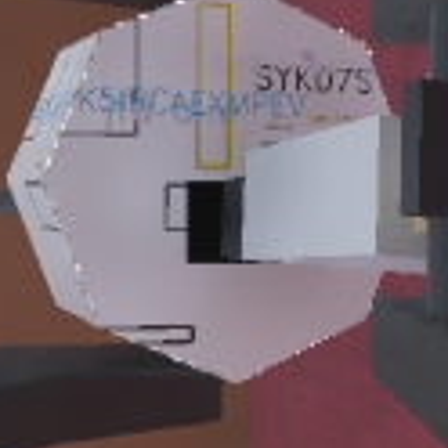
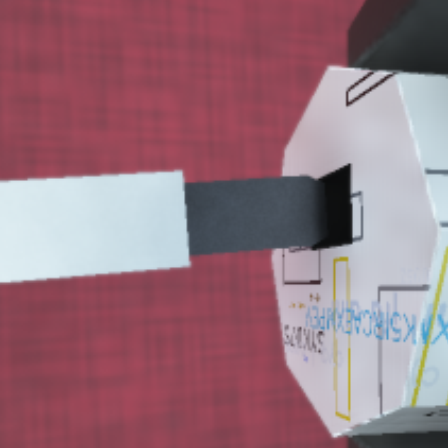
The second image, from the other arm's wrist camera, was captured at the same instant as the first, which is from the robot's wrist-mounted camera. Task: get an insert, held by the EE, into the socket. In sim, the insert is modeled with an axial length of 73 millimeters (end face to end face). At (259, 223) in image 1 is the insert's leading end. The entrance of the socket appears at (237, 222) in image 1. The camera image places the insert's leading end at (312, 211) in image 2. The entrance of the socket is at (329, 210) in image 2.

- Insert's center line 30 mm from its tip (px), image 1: (385, 209)
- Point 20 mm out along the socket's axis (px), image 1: (310, 229)
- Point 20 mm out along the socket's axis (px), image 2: (193, 207)
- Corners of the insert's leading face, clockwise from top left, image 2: (297, 189), (324, 183), (327, 236), (301, 236)
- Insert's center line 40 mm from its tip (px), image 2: (35, 231)
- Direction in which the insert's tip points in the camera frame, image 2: [0.98, -0.08, 0.17]
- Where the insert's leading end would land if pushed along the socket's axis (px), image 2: (323, 211)
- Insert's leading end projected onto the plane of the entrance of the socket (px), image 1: (254, 223)

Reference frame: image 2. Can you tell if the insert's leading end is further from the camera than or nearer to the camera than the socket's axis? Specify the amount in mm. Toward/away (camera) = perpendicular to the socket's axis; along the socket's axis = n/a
Further, 2.4 mm

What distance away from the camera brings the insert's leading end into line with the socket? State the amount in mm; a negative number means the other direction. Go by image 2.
-2.4

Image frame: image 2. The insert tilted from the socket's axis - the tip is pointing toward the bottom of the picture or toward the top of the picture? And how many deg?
Up, 5 deg

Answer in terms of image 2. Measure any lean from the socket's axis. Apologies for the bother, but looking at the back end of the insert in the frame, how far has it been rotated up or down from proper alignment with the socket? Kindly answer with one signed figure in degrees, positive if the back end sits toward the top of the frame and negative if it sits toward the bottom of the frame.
-5°

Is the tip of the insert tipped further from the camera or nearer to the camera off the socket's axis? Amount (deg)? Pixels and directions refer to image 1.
Further, 1 deg
